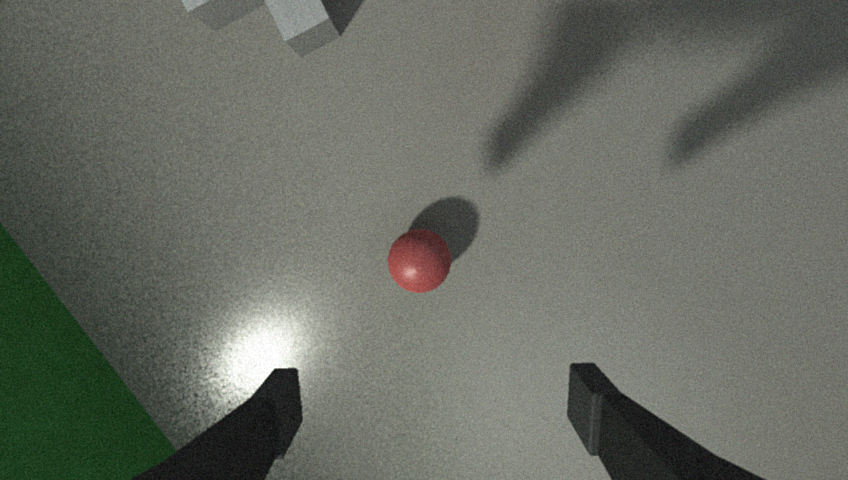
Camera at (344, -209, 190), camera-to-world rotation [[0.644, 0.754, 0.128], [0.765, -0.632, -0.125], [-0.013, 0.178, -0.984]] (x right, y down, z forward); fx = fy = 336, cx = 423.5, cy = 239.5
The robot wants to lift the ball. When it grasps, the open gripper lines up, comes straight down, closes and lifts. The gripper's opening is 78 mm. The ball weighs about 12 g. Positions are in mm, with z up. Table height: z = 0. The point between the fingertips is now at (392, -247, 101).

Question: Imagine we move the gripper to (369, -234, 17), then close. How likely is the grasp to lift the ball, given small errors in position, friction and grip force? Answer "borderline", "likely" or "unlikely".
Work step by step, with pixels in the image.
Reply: Open fingertips: (348, 247) and (496, 244)
Their height above the table: 17 mm
Way in: clear.
The fingers overlap it by 17 mm from their tips.
Width at the pads: 33 mm
Once gripped, the pads press on it head-on.
Weight: about 12 g
Center of mass: (419, 260), 8 mm horizontally from the middle of where it's gripped
The pads can hold that.
Answer: likely

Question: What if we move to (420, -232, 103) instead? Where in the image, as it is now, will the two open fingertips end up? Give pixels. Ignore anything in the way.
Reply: (399, 434) and (668, 430)

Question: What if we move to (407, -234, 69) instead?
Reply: (382, 348) and (584, 344)

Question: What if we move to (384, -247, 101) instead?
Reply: (282, 371) and (552, 367)

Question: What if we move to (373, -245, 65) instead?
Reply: (304, 299) and (504, 295)

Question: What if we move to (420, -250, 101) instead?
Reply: (357, 460) and (614, 457)

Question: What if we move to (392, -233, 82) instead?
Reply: (352, 335) and (580, 331)

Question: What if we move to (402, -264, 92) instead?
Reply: (293, 427) and (531, 424)
